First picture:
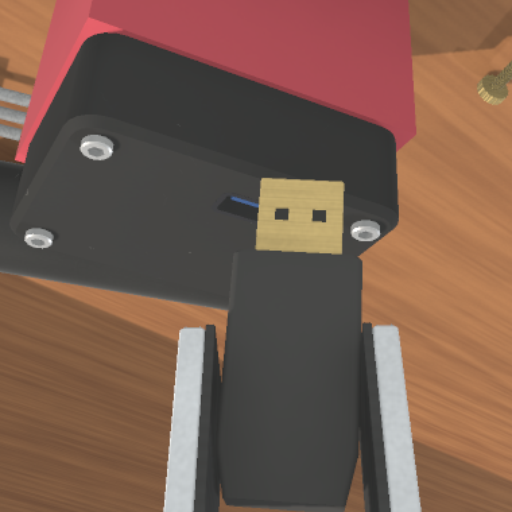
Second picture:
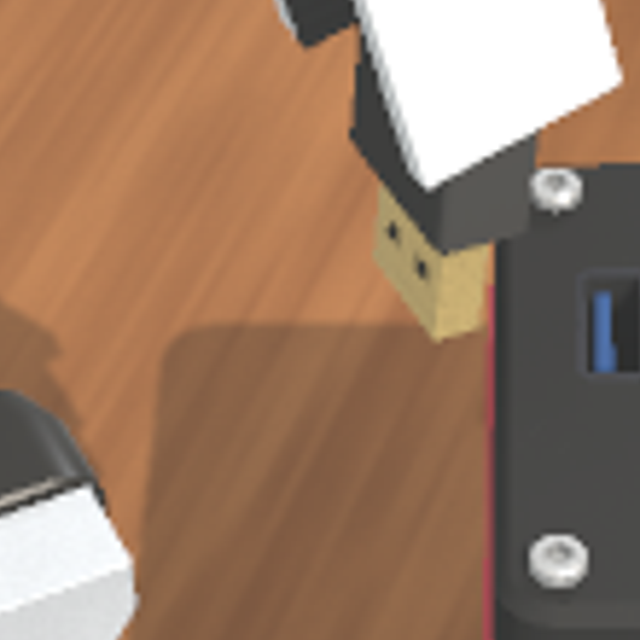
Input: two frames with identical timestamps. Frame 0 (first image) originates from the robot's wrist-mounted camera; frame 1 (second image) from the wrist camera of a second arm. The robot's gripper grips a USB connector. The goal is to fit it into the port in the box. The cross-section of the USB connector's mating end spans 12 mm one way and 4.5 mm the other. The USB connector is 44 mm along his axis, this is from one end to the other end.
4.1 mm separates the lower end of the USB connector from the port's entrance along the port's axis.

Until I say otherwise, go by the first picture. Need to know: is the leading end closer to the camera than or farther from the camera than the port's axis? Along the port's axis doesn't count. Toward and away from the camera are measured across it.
Closer
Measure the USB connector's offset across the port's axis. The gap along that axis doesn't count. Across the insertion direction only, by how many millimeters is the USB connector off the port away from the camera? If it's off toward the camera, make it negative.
-15.0 mm
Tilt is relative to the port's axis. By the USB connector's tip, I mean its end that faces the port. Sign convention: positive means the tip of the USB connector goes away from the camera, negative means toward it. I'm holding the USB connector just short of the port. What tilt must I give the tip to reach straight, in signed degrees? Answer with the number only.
7
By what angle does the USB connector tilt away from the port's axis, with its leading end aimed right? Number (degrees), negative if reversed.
1
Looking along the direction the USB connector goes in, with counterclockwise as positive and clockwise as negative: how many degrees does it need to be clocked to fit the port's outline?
-29°
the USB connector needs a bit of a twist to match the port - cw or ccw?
cw
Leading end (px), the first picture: (302, 185)
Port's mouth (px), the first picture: (256, 212)
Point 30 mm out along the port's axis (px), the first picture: (244, 393)
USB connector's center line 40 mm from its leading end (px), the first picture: (285, 475)
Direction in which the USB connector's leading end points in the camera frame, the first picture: [0.08, -0.86, 0.51]
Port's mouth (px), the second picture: (614, 323)
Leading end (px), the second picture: (425, 294)
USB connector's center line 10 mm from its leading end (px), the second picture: (434, 205)
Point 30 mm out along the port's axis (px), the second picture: (615, 57)
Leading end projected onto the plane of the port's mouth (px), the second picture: (426, 328)
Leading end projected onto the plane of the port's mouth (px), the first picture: (303, 162)
